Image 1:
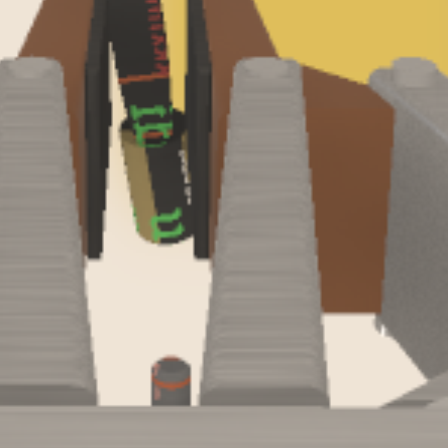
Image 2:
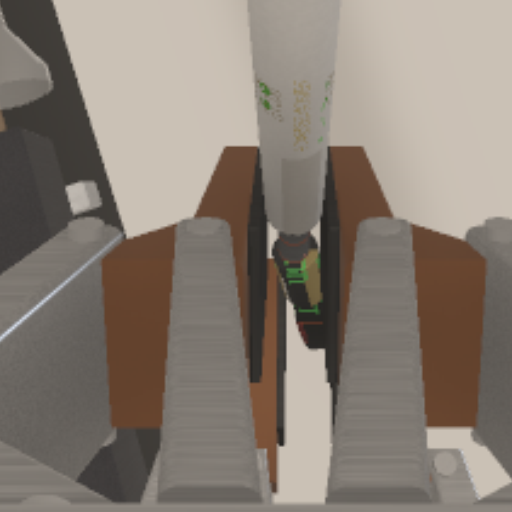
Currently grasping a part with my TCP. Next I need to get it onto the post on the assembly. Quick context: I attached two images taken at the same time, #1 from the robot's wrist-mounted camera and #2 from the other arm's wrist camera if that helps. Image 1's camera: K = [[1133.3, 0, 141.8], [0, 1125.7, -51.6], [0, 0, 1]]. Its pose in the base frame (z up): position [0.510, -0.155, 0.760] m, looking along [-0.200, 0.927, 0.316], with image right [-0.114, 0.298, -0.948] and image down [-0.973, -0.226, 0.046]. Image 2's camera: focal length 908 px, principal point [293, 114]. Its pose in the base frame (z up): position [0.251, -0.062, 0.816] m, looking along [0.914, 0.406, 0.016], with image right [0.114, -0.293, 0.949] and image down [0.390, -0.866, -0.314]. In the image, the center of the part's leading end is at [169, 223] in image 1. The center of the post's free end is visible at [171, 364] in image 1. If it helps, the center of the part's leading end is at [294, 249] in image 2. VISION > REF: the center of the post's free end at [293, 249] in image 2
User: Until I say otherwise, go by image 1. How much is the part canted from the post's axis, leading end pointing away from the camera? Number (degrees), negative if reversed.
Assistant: 12
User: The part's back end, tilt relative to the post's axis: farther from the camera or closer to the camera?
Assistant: closer
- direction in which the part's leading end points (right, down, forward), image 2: [-0.14, -0.60, -0.79]
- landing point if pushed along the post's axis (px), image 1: [168, 341]
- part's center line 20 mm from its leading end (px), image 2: [306, 291]
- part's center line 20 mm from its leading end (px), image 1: [151, 110]
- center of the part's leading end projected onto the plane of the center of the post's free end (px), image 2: [295, 219]
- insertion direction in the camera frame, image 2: [0.00, -0.42, -0.91]
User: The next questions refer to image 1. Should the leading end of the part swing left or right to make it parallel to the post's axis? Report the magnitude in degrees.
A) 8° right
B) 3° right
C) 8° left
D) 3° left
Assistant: C
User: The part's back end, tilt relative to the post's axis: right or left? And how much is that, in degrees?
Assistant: 8° left
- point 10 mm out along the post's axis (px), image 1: [171, 303]
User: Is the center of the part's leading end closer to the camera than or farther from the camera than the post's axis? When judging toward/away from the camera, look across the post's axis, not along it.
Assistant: farther
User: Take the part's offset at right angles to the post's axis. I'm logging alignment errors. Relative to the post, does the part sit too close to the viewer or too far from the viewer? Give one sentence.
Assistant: It sits too far from the viewer.
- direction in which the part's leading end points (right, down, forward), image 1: [0.14, 0.89, 0.43]
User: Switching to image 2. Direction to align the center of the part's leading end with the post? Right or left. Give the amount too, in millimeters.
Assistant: 0.2 mm left
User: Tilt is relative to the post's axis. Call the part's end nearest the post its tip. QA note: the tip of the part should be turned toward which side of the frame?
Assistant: Right
